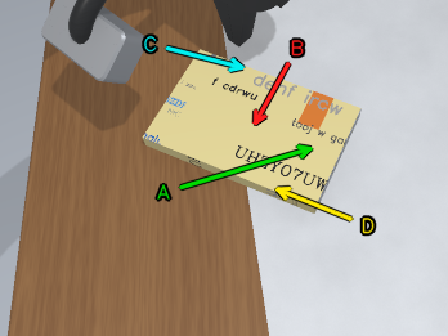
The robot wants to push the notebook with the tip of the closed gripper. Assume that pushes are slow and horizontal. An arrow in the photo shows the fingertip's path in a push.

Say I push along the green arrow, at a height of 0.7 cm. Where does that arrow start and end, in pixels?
From [181, 187] to [310, 148]

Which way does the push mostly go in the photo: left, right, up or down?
right

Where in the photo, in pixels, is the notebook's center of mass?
[253, 126]

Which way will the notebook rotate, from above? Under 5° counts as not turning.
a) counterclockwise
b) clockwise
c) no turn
a
